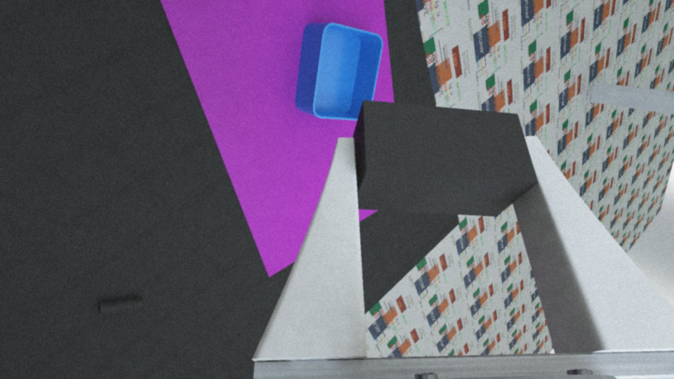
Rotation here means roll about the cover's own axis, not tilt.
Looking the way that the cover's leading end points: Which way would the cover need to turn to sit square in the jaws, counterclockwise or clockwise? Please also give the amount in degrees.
6° counterclockwise
